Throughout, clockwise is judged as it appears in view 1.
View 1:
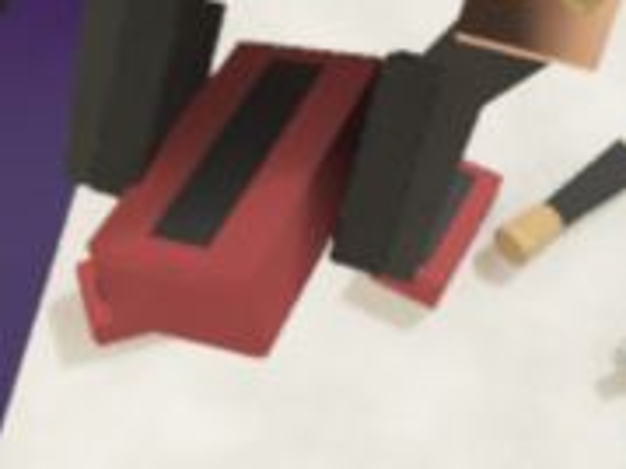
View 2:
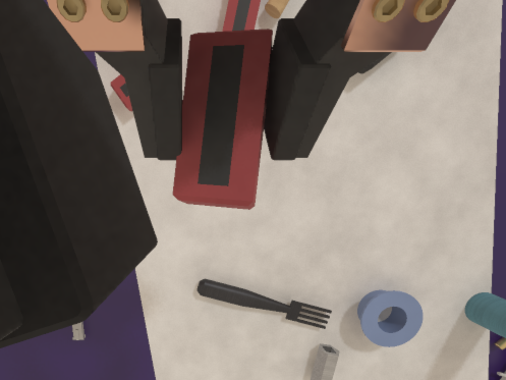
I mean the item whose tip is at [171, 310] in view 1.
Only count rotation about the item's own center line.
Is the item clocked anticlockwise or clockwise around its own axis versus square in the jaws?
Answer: anticlockwise
